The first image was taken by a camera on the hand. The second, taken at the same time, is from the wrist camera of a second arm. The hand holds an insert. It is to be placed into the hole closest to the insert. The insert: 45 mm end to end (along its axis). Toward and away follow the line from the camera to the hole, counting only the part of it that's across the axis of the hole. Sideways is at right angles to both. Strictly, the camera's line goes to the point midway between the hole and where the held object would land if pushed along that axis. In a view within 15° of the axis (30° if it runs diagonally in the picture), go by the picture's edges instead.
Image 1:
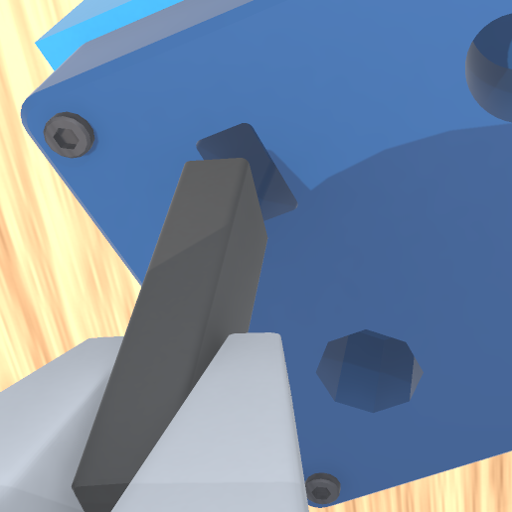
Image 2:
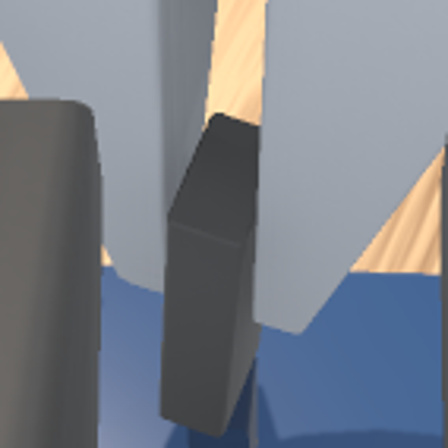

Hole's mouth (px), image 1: (247, 175)
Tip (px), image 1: (227, 201)
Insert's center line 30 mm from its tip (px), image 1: (175, 391)
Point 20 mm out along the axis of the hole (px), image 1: (206, 264)
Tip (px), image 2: (209, 378)
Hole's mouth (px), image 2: (222, 400)
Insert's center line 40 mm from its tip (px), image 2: (225, 203)
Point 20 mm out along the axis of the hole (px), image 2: (232, 300)
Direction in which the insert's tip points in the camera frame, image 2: [-0.07, 0.46, 0.89]
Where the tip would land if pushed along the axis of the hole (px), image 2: (207, 402)
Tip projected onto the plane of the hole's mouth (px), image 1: (237, 182)

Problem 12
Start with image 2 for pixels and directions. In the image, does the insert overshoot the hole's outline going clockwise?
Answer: Yes.

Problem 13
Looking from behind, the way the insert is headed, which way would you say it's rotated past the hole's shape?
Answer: Clockwise.

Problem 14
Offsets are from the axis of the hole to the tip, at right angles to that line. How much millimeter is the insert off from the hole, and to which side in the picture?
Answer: 1.6 mm to the left

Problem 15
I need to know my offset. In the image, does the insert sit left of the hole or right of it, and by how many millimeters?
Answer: Left of it, 1.6 mm

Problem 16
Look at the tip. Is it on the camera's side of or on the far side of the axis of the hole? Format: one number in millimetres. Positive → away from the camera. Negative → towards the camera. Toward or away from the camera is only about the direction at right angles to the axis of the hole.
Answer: -0.4

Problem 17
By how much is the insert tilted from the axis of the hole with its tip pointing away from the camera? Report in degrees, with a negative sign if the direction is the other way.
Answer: 8

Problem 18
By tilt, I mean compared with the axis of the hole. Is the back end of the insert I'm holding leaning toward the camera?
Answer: Yes.
